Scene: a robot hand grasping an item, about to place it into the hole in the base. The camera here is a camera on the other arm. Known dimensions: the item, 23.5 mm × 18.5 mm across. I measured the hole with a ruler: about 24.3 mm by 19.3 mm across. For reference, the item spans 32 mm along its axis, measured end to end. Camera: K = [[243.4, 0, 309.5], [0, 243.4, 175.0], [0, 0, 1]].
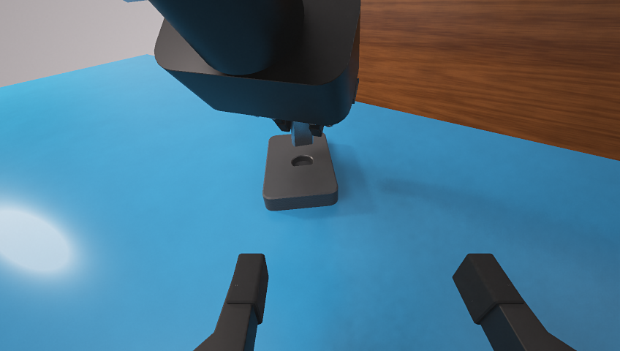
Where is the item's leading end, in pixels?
(302, 141)
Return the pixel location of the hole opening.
(302, 161)
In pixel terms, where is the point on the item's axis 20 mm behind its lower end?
(302, 126)
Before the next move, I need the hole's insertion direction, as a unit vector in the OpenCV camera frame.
[0.06, 0.78, 0.63]
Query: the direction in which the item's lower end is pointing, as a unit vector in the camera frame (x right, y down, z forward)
[0.00, 0.67, 0.74]
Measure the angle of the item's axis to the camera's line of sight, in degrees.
50°
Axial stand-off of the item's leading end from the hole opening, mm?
25 mm
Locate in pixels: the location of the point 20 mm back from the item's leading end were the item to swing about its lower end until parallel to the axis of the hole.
(300, 124)
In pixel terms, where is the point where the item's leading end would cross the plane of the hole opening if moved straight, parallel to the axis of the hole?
(304, 159)
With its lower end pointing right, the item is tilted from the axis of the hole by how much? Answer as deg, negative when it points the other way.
-3
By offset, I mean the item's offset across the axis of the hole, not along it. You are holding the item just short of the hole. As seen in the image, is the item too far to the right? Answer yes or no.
Yes
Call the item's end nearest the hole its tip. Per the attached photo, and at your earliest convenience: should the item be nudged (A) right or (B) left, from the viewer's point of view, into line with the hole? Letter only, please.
B
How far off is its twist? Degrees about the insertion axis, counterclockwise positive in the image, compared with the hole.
+9
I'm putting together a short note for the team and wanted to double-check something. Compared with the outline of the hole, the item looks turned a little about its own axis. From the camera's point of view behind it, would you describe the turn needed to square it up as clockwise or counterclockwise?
Clockwise
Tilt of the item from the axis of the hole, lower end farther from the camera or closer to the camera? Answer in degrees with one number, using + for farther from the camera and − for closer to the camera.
9
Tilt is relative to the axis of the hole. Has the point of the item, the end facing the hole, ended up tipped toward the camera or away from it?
Away from it
